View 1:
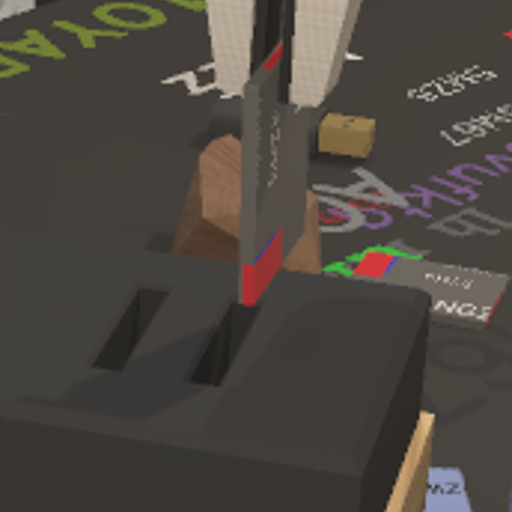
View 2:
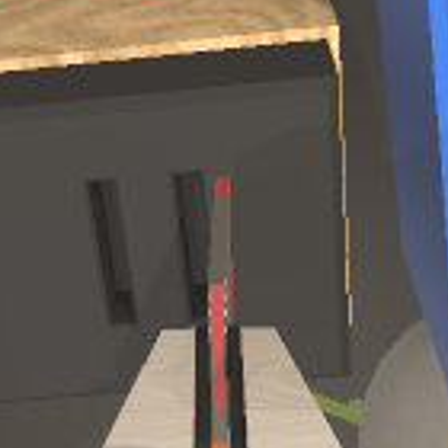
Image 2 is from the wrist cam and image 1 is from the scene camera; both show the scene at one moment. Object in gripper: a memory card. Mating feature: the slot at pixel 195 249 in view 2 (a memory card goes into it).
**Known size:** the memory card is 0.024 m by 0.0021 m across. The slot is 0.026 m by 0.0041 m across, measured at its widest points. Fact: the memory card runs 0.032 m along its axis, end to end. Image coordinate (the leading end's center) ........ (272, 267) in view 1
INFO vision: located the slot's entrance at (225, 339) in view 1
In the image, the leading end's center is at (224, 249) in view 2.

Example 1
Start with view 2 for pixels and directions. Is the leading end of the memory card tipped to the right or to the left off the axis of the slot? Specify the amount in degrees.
1° right
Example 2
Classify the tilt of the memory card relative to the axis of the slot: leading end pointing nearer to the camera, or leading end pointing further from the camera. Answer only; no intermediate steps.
Nearer
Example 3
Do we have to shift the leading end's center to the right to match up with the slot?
No
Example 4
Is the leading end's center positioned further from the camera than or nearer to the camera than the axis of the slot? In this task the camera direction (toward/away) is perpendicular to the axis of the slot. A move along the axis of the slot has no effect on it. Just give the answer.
Nearer
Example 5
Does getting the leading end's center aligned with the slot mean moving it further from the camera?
Yes
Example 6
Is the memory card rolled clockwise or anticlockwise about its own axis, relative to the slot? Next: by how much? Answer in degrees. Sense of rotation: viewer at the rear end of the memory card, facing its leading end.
5° clockwise
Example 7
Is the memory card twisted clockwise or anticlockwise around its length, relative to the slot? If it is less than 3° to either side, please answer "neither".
Clockwise
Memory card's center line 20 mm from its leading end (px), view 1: (276, 134)
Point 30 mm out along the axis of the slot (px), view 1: (236, 140)
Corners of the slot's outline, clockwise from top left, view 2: (173, 176), (199, 173), (215, 318), (191, 320)
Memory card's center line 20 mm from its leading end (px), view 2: (220, 318)
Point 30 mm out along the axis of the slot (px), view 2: (189, 346)
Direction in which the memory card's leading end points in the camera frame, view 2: [0.05, -0.52, 0.85]
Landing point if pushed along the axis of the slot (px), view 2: (224, 222)
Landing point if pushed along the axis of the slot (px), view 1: (268, 330)
